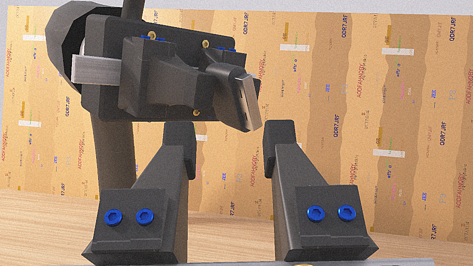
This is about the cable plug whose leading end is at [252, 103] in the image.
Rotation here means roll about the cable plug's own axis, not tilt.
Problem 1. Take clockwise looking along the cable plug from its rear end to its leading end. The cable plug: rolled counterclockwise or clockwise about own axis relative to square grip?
Clockwise
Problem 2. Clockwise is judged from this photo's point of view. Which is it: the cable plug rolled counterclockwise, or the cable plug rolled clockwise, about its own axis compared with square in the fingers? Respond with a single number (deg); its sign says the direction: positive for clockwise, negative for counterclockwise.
-27.0
